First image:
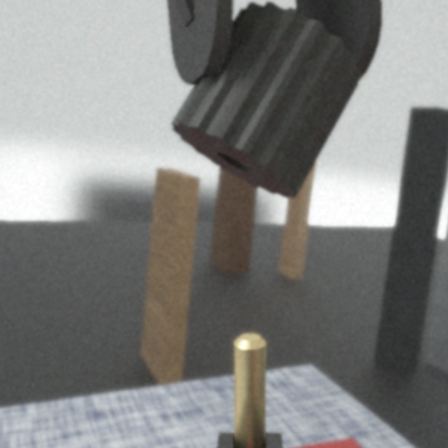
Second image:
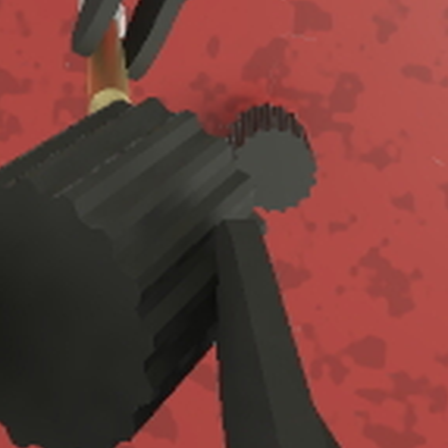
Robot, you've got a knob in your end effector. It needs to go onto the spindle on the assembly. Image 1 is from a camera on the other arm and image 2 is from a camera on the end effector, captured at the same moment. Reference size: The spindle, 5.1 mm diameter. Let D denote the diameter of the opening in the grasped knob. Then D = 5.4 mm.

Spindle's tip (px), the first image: (250, 337)
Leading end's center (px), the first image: (233, 162)
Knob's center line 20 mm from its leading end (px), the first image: (297, 50)
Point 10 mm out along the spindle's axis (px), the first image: (250, 276)
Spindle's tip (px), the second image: (110, 113)
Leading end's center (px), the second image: (159, 213)
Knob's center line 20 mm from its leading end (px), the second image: (32, 316)
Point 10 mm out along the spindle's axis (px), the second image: (114, 147)
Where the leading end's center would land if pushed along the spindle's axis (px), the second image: (139, 102)
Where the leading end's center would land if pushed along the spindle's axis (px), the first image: (233, 344)
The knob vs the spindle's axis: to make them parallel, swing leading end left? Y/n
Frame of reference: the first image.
No
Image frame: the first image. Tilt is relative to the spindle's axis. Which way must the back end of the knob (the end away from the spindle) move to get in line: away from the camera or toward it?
Toward it
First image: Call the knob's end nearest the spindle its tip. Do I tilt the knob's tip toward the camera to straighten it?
No.
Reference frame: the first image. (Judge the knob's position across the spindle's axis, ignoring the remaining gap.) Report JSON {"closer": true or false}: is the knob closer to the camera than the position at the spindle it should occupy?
{"closer": true}
